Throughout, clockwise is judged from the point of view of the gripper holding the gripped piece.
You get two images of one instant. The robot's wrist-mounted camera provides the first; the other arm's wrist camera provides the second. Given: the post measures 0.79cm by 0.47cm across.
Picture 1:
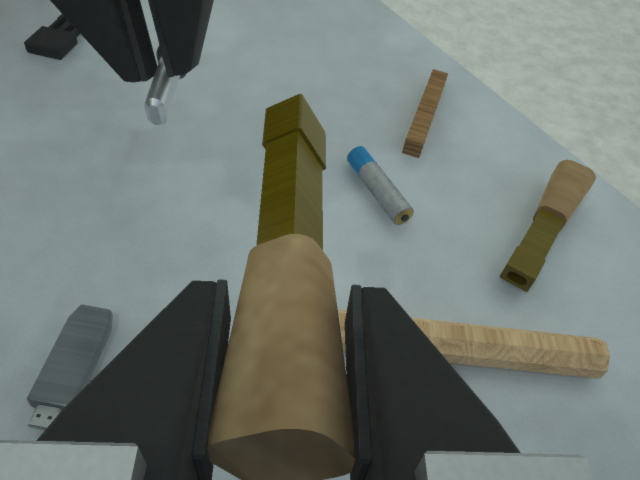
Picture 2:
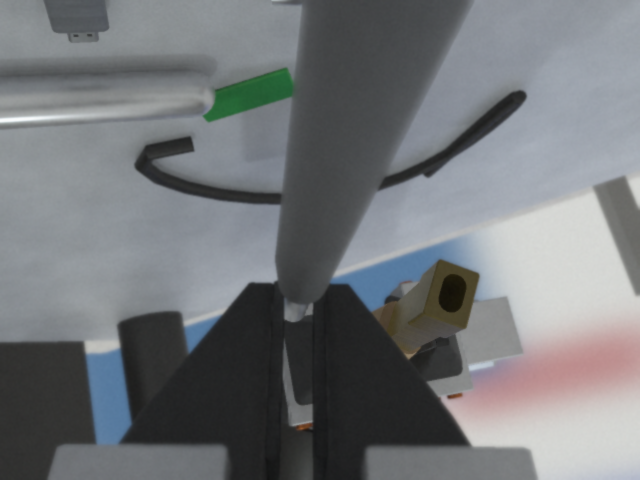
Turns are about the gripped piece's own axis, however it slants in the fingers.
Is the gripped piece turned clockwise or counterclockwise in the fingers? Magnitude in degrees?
Counterclockwise, 30°
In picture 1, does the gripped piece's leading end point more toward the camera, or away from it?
Away
